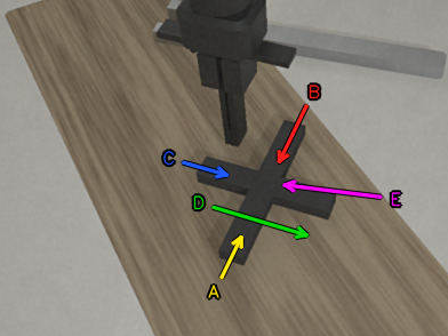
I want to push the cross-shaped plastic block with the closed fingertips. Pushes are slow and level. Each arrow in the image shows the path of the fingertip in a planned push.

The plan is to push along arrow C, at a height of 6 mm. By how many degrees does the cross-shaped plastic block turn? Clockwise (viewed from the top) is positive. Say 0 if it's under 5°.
0
